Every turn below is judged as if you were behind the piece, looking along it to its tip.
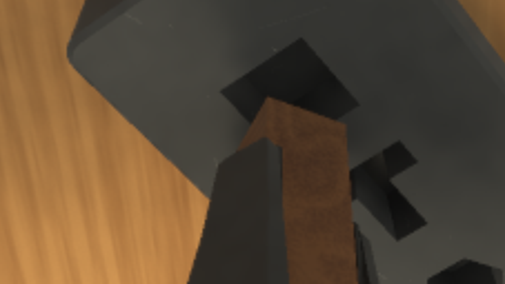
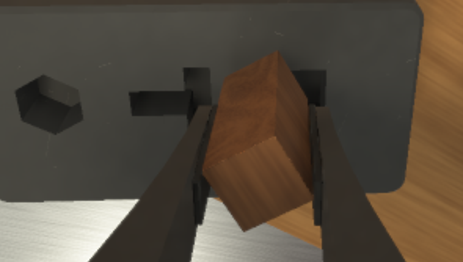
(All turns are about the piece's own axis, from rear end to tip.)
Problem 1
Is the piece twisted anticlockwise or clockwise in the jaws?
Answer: anticlockwise
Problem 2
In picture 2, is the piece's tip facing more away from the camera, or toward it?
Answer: away
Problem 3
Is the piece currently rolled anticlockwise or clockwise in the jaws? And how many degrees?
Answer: 29 degrees anticlockwise
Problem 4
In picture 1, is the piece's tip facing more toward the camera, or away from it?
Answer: away
